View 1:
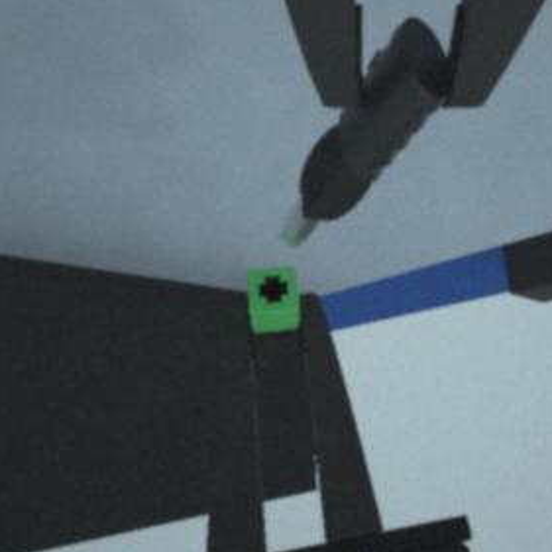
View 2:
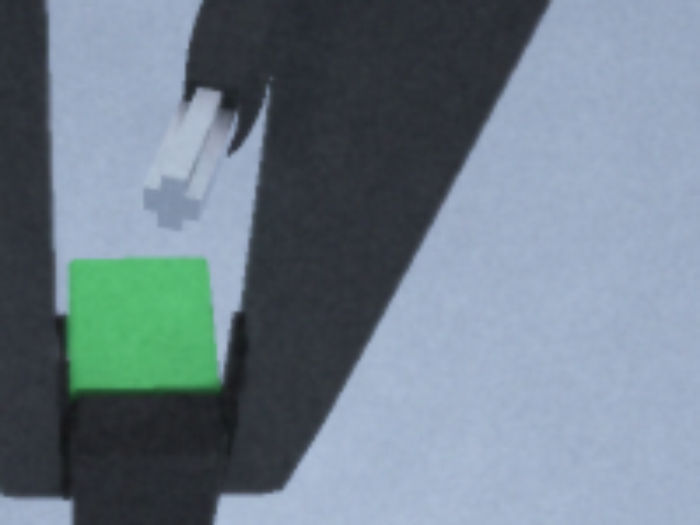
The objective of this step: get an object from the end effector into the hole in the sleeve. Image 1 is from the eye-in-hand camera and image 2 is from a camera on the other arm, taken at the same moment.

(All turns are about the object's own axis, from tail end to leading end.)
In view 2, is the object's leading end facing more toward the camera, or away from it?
Toward
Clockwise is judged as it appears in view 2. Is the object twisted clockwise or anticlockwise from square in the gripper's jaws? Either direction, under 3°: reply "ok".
Clockwise
